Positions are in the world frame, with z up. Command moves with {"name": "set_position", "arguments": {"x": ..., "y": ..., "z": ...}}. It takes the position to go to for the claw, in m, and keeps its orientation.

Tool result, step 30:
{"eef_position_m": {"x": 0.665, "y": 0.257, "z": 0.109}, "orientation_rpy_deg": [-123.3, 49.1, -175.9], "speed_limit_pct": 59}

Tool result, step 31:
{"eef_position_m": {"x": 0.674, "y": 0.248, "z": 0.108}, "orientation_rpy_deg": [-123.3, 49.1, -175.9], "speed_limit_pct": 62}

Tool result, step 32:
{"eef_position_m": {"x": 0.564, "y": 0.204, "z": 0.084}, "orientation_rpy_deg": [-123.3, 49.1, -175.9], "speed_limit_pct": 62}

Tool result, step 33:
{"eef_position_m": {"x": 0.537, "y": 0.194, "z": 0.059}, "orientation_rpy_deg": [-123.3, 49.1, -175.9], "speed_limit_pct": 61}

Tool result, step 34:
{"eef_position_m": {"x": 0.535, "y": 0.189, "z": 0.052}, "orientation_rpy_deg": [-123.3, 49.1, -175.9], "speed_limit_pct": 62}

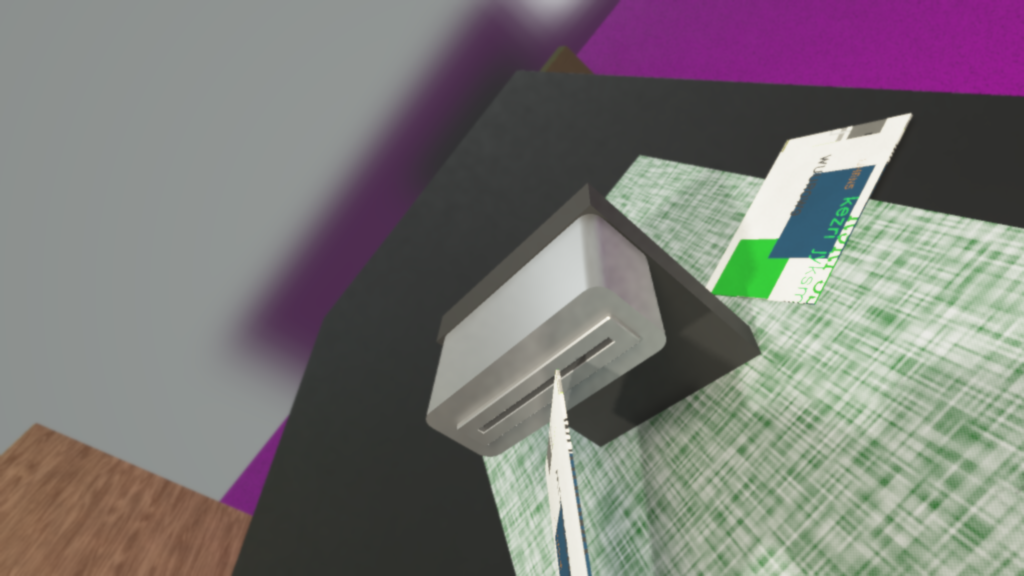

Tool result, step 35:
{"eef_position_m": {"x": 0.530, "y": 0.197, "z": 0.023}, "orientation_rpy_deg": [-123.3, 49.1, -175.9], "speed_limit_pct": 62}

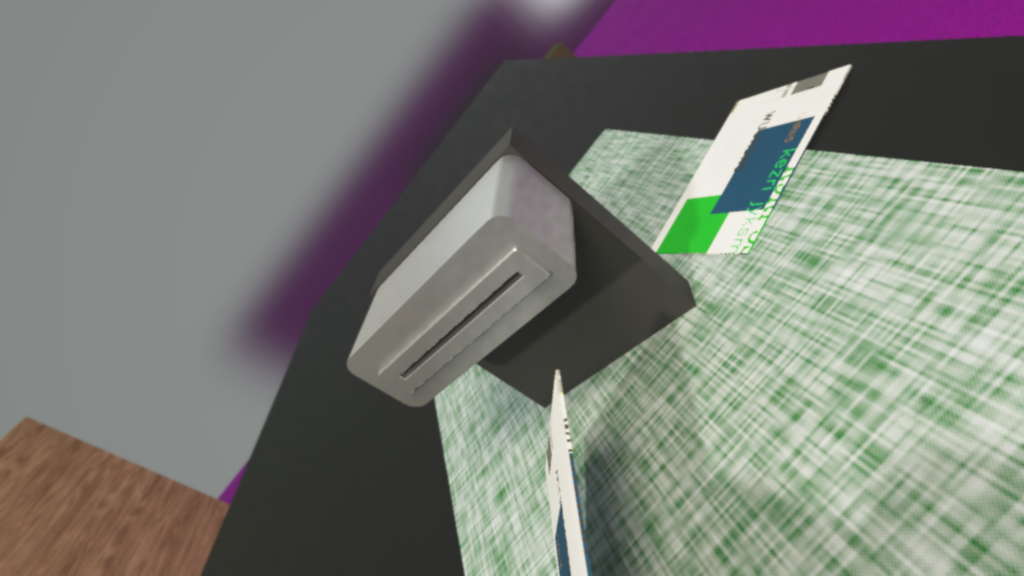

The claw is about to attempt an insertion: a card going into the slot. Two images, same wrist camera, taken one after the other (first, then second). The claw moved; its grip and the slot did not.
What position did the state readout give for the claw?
{"x": 0.530, "y": 0.197, "z": 0.023}

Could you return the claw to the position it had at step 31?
{"name": "set_position", "arguments": {"x": 0.674, "y": 0.248, "z": 0.108}}
